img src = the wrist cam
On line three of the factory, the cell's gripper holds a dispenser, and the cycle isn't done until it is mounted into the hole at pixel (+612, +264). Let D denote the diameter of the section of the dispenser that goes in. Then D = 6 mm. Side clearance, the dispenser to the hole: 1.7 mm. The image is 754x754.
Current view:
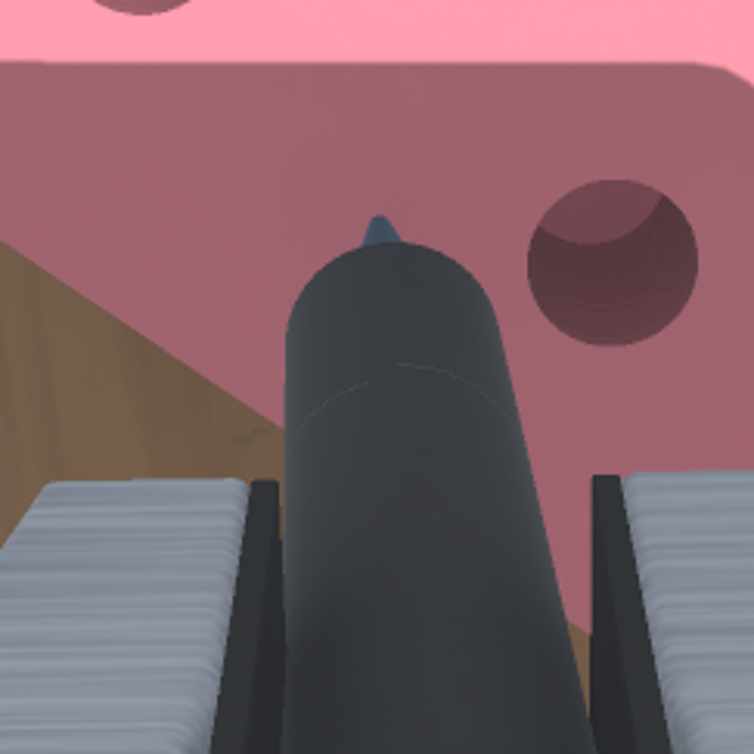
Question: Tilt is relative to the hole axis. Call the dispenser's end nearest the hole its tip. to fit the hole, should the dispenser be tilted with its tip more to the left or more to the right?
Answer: right

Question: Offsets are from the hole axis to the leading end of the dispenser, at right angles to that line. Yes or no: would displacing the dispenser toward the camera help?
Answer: No

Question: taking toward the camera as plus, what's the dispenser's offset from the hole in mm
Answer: +3.7 mm

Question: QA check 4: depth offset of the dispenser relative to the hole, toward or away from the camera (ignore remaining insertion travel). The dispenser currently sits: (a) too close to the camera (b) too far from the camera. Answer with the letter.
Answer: a

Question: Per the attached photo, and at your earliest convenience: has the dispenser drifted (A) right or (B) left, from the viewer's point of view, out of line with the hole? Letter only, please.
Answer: B
